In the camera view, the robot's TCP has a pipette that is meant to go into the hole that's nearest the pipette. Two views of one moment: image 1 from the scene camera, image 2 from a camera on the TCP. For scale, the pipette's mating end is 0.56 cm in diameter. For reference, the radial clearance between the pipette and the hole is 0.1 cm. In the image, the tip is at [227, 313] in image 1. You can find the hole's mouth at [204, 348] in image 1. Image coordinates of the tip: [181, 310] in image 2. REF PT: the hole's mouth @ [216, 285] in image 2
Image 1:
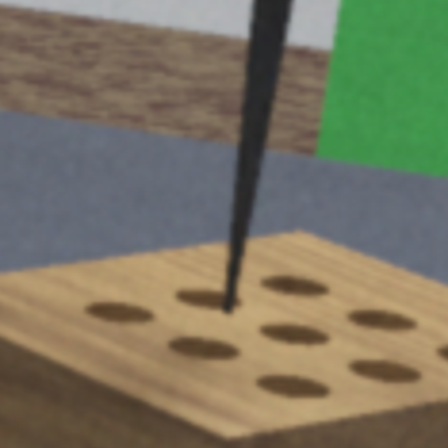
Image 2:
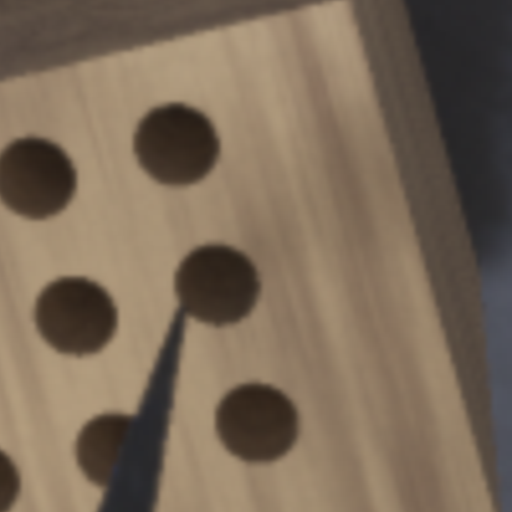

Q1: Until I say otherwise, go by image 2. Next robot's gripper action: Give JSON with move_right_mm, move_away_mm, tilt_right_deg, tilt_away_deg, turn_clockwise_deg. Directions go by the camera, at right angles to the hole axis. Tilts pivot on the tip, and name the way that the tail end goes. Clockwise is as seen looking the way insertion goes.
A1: {"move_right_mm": 2.4, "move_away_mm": -1.5, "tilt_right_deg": 0, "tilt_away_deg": 0, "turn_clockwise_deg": 0}
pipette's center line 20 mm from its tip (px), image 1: [254, 130]
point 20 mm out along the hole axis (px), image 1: [230, 165]
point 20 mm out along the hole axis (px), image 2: [190, 395]
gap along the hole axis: 4 mm
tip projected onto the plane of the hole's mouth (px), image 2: [186, 293]
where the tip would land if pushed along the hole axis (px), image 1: [222, 345]

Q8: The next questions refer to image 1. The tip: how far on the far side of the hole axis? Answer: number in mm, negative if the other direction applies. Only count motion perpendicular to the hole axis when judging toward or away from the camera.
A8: +2

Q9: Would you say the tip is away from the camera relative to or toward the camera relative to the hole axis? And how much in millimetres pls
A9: away, 2 mm
